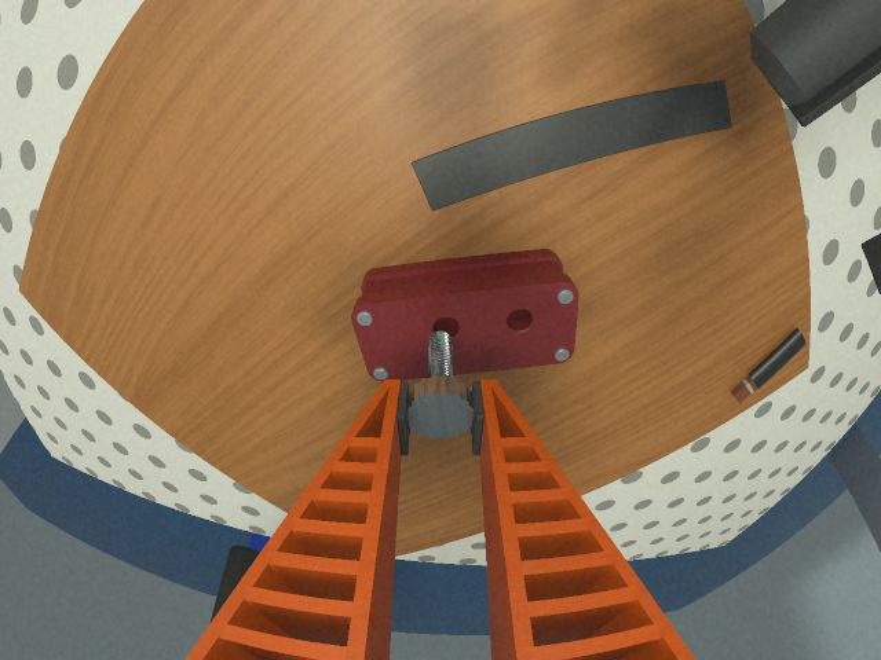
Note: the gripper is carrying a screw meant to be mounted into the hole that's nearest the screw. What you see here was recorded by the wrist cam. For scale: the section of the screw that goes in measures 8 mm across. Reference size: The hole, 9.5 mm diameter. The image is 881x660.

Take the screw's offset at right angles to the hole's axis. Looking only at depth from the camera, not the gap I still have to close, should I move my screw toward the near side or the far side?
Toward the far side.
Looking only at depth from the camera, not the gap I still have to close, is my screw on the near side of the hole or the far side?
It's on the near side.
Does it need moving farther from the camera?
Yes.
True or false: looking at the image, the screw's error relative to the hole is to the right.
False
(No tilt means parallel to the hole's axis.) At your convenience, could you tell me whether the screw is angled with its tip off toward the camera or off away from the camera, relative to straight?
Away
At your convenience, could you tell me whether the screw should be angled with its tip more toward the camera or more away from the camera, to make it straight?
Toward
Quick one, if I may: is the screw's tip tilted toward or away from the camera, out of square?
Away
